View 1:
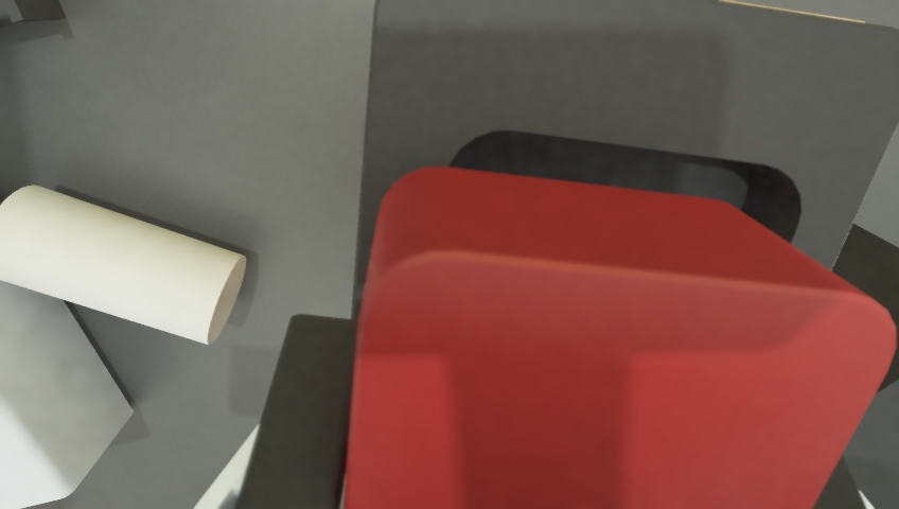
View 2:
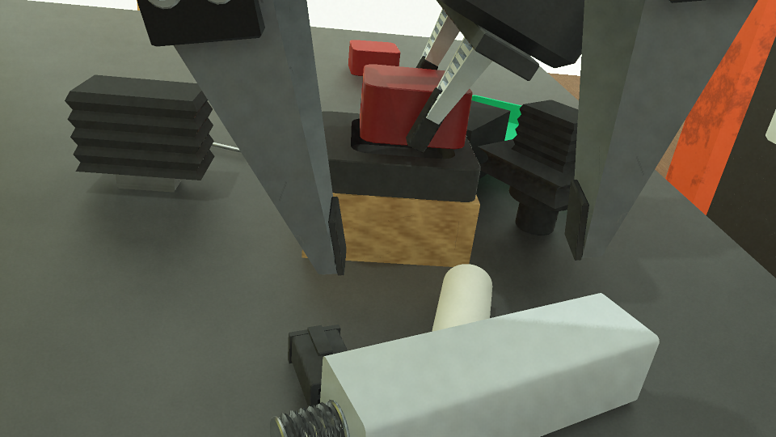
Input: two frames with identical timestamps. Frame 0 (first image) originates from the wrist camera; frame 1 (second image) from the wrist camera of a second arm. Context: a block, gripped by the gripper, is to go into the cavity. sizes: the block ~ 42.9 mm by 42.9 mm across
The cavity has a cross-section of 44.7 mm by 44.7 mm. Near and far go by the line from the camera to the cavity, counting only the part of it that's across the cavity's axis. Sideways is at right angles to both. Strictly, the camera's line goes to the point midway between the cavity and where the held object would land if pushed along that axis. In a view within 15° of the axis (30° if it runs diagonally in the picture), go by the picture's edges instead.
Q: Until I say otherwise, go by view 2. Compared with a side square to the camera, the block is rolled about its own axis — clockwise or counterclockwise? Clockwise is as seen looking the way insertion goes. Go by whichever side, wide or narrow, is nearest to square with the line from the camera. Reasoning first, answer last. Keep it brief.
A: Across its leading end, its midline runs from (360, 126) to (457, 134)
Square to the camera, that would run from (361, 124) to (457, 135)
So it's rolled about 6° counterclockwise
=> counterclockwise

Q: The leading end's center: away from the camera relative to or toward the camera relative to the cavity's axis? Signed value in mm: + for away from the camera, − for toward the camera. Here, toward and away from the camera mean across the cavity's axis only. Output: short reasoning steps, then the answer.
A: View 2: leading end at (409, 130), cavity at (401, 137)
View 1: leading end at (541, 347), cavity at (594, 311)
Let g be the gap along the axis, d the offset away from view 2's camera, and s the offset to the right in view 2
s ≈ 3.3 mm
In view 2 it looks 3.4 mm out along the axis: 0.94 g + 0.34 d = 3.4
In view 1 it looks -7.8 mm across the axis (right is positive): 0.75 d - 0.67 s = -7.8
Solving: g = 6.3 mm, d = -7.5 mm
=> -7.5

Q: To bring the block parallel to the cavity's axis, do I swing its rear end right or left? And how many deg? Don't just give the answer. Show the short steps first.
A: Leading end at (409, 130)
20 mm back along its center line: (414, 84)
If it were straight, that would be at (414, 84)
The difference has a component of 0.1 px left
At about 2.4 px/mm, that's 0.1 / 2.4 = 0.0 mm
Its rear end leans asin(0.0 / 20) = 0° that way
=> 0°

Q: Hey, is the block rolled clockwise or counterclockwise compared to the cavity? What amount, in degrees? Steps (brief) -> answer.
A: Across its leading end, its midline runs from (360, 126) to (457, 134)
Matched to the cavity, that would run from (360, 126) to (457, 134)
So it's rolled about 0°
=> 0°

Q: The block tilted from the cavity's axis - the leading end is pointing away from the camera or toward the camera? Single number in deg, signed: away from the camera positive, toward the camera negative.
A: -2

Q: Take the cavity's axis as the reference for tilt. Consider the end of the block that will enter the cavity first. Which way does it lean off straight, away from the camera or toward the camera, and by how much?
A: Toward the camera, 2°

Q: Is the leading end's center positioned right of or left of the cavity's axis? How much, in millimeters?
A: right, 3.3 mm

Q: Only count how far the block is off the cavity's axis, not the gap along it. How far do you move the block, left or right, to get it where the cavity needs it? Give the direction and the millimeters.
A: 3.3 mm left

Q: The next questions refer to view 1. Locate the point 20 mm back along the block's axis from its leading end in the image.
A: (584, 469)

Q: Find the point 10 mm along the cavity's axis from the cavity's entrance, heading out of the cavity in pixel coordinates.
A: (615, 354)

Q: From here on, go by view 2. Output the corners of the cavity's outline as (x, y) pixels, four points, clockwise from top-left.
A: (351, 117), (444, 124), (457, 160), (350, 151)

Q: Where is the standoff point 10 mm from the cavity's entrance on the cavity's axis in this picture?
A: (403, 115)

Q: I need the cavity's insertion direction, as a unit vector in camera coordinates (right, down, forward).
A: [-0.10, 0.88, 0.46]

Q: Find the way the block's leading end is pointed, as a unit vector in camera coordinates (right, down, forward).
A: [-0.10, 0.90, 0.43]

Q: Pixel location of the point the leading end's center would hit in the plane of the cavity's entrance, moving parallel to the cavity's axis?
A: (407, 143)

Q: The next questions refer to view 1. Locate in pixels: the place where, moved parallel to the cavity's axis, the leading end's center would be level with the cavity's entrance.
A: (534, 321)

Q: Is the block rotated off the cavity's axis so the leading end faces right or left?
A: left

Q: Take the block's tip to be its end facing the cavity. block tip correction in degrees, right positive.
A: 2

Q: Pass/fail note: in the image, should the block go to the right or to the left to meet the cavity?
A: To the right

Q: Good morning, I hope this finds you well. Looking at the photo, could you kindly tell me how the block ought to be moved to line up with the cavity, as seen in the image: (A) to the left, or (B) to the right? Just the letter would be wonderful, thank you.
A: B
